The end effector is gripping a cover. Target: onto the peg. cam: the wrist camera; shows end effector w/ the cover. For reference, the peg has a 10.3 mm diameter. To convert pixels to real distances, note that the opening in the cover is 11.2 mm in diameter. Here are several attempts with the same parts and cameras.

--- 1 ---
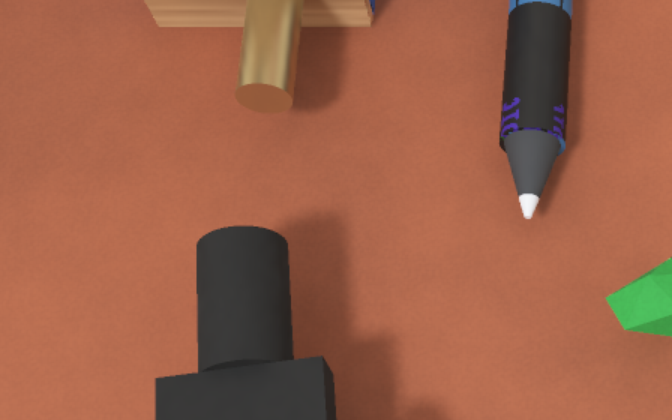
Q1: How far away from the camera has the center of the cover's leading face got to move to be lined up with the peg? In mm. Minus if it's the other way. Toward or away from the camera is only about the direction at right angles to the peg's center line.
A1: +2
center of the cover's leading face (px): (242, 245)
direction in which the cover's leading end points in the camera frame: [-0.15, -0.91, 0.39]

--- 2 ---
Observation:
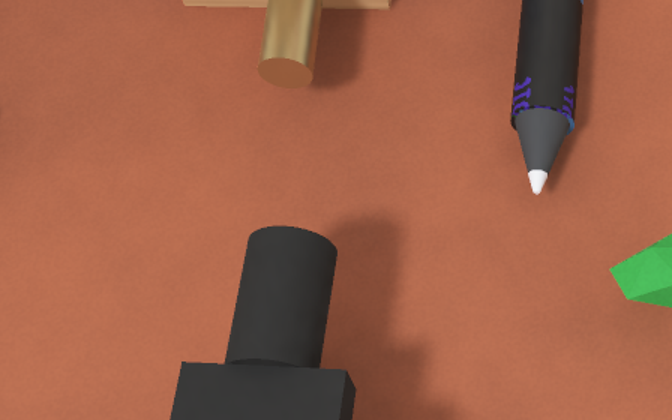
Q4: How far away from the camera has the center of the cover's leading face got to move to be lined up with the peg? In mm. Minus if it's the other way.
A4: +7
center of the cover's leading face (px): (293, 245)
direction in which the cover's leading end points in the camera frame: [0.05, -0.91, 0.42]

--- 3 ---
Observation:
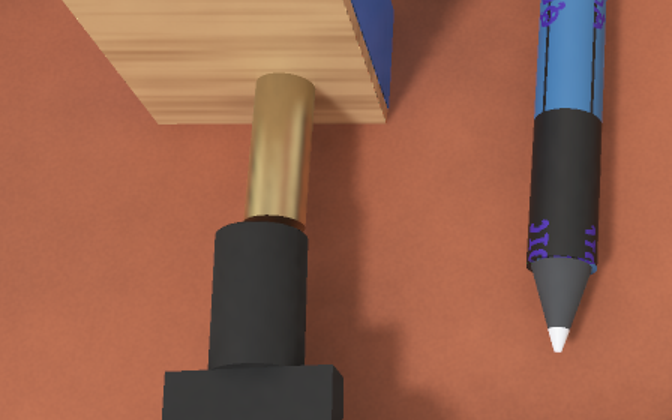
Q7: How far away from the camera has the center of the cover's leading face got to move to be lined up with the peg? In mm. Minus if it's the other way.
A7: +1
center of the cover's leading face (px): (262, 236)
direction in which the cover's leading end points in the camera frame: [-0.05, -0.95, 0.31]

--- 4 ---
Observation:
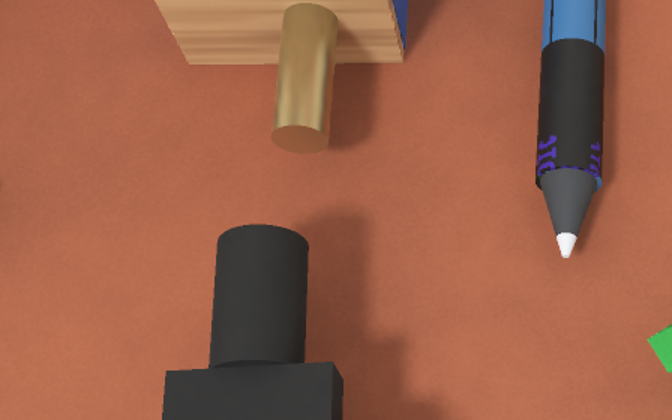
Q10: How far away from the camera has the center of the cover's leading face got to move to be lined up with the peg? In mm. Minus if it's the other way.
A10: +3
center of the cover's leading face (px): (263, 243)
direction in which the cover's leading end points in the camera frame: [-0.06, -0.92, 0.39]

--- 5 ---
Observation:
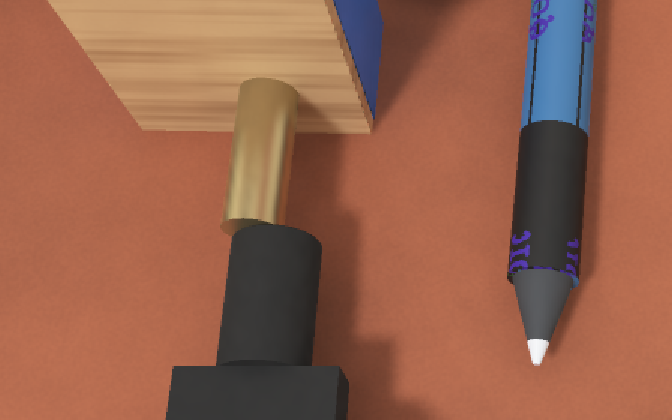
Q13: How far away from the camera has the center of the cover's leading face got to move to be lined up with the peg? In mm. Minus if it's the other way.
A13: -3
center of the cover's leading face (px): (277, 242)
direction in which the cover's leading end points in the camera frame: [-0.01, -0.92, 0.39]
